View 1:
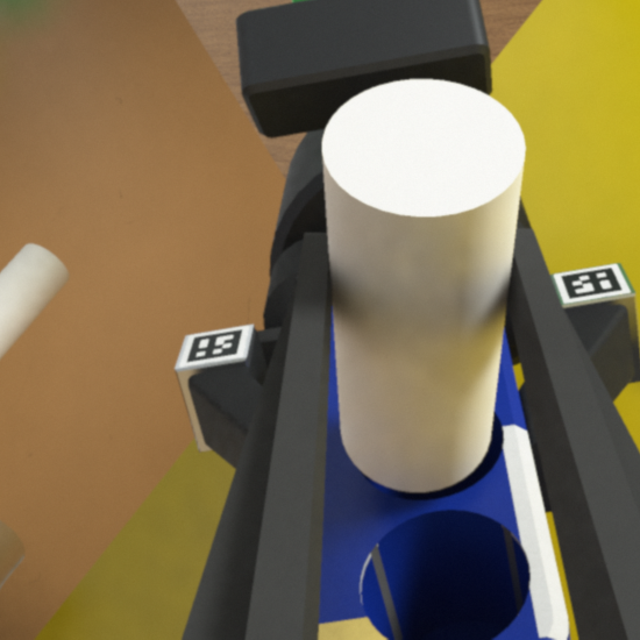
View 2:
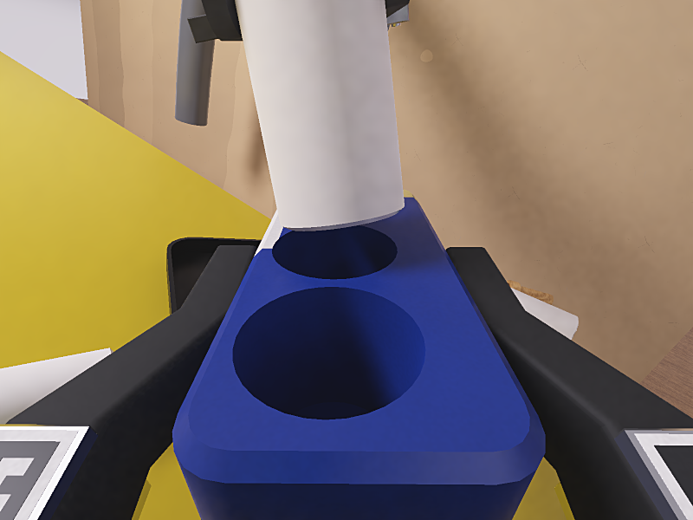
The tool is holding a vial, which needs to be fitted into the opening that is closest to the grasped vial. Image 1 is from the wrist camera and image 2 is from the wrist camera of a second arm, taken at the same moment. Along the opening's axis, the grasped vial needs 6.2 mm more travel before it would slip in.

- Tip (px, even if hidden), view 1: (415, 427)
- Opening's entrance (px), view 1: (429, 441)
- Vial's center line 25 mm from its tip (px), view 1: (417, 346)
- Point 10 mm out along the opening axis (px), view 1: (421, 403)
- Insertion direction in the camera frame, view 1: [0.18, 0.82, 0.55]
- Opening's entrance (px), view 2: (334, 246)
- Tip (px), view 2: (342, 218)
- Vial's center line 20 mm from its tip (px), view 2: (328, 123)
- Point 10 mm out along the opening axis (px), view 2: (334, 205)
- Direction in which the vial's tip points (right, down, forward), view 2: [0.15, 0.95, 0.29]
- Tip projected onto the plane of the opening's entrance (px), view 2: (342, 243)
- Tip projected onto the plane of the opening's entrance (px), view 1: (420, 451)
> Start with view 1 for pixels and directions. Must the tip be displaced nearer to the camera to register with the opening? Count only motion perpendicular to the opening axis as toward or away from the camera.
No
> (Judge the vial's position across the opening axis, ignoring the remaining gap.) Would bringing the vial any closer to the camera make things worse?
Yes
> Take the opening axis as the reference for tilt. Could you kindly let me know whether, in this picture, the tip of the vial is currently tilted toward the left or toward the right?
The tip is tilted toward the left.
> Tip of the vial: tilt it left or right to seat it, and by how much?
Right by 8°
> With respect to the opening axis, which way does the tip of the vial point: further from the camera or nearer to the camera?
Further
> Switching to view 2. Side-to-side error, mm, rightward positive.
1.8 mm
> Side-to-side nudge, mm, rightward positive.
-1.8 mm
